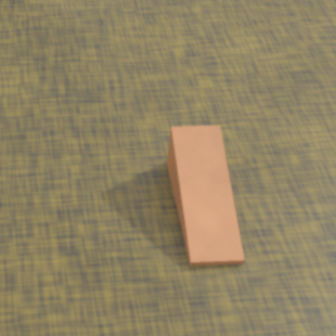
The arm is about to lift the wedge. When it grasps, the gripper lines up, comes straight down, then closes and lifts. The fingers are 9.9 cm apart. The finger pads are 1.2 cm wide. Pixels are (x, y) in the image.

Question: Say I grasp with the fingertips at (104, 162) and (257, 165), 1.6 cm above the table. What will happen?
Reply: It's held firmly, and lifts cleanly.
